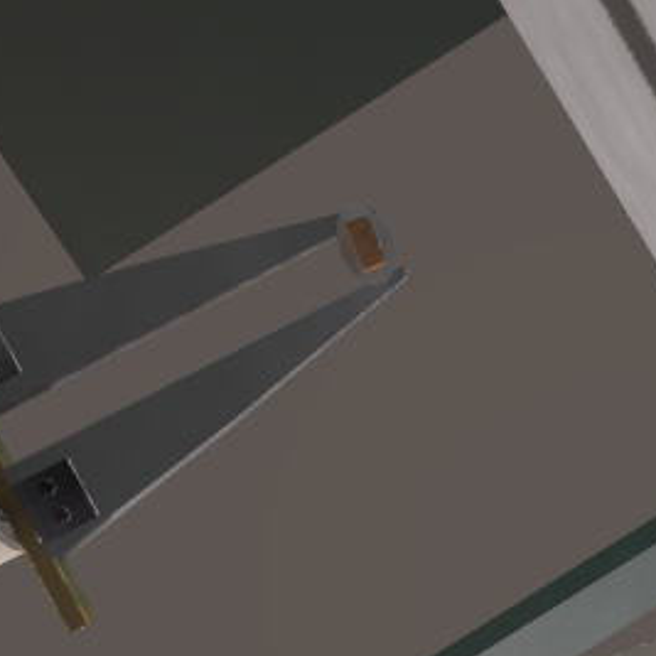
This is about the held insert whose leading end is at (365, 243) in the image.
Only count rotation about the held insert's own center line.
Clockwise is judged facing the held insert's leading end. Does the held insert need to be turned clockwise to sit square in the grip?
no

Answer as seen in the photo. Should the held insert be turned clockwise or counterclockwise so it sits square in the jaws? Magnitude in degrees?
counterclockwise, 5 degrees

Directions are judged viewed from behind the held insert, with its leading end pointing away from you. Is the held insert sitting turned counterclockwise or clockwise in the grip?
counterclockwise
